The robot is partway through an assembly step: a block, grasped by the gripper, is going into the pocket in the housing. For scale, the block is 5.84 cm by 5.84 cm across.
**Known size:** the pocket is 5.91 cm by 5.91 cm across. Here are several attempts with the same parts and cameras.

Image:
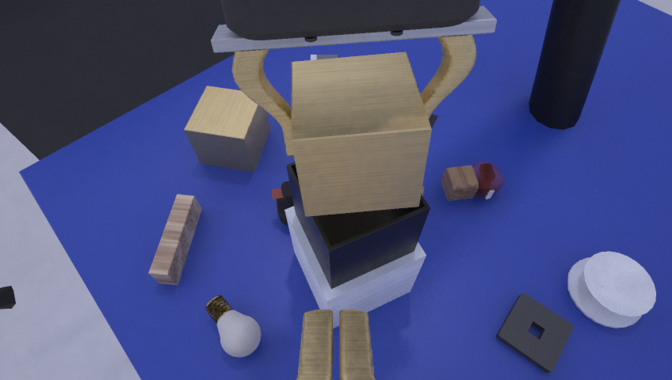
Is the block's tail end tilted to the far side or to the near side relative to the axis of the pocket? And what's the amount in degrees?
8° to the far side

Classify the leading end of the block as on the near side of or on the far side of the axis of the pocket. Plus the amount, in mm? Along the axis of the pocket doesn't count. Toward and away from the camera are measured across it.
0 mm

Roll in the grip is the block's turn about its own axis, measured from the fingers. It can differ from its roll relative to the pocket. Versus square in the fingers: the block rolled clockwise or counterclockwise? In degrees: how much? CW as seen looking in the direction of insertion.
2° counterclockwise
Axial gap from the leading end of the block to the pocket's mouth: 15 mm

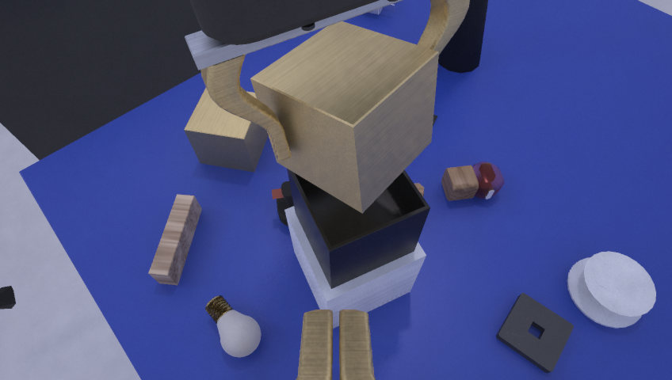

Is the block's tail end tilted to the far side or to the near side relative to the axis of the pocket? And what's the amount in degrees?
8° to the far side

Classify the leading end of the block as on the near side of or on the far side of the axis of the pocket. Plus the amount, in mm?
2 mm to the far side

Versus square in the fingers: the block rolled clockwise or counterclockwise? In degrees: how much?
25° counterclockwise
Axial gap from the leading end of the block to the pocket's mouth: 29 mm
